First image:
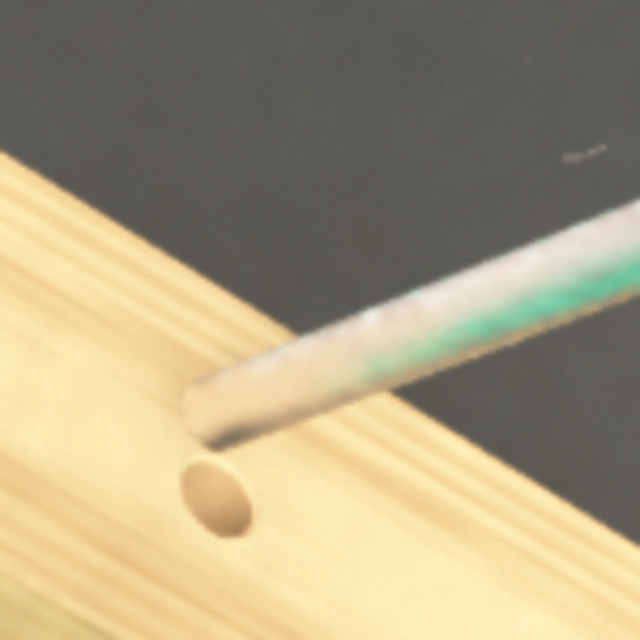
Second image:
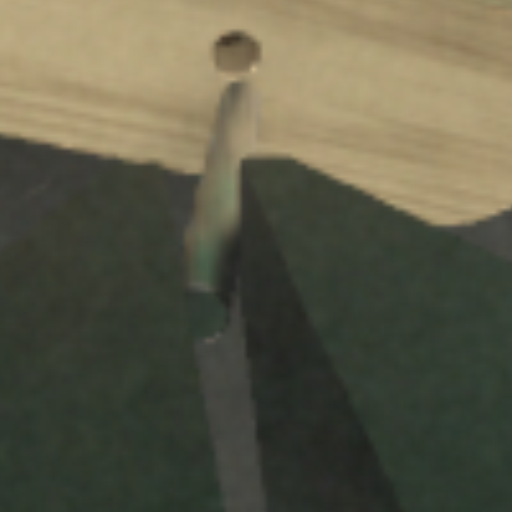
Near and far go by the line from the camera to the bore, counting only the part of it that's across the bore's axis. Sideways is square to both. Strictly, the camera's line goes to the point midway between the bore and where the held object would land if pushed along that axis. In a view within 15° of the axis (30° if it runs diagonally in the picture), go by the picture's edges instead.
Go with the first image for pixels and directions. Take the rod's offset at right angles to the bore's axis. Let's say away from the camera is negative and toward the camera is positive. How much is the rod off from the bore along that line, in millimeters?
-3 mm

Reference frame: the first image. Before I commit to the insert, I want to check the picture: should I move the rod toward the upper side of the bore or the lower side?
Move it toward the lower side in the picture.

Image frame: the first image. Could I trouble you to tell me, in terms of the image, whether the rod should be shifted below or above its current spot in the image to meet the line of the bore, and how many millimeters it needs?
Below, 4 mm

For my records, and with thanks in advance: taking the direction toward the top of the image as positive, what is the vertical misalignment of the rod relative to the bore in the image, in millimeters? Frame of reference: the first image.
+4 mm

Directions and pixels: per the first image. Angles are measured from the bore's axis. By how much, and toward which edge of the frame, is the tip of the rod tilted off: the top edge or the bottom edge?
15° toward the top edge

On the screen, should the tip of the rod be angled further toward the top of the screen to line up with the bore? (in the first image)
No
